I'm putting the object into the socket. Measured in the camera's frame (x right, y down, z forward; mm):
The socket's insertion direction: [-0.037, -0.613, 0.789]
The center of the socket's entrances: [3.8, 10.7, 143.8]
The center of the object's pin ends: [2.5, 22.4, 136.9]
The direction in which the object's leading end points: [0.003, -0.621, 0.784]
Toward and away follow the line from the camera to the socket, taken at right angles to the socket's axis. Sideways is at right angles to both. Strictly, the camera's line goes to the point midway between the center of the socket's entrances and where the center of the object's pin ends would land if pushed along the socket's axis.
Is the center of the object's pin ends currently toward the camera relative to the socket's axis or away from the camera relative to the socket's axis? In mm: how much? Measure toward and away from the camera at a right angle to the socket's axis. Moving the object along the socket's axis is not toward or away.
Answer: away, 4.9 mm

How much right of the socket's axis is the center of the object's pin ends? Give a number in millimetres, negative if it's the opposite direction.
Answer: -2.2

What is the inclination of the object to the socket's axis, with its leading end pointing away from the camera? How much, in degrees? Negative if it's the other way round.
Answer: 0

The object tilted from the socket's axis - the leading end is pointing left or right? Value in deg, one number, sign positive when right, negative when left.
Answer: 2
